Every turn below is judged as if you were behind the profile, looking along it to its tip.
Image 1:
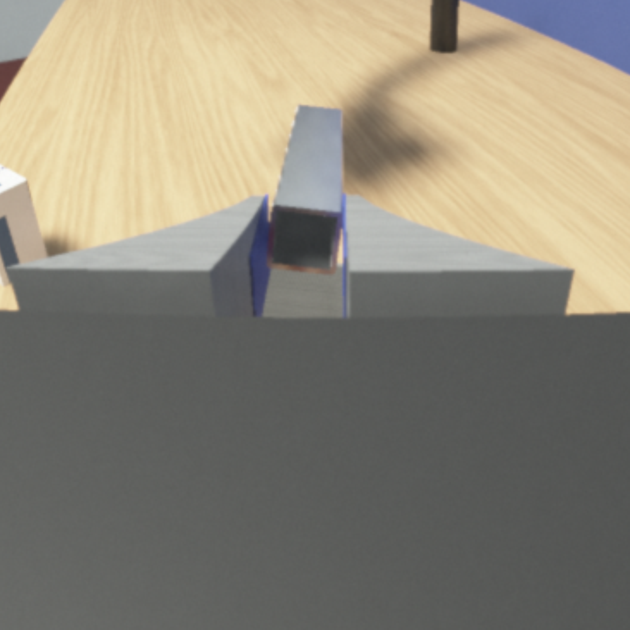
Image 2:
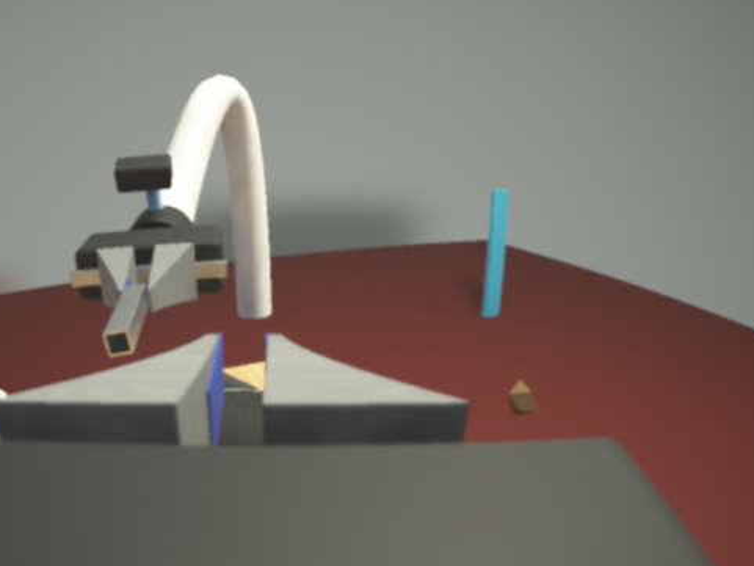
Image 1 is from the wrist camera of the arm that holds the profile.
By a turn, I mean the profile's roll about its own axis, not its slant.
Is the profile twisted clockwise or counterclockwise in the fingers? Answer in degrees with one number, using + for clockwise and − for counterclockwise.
+7
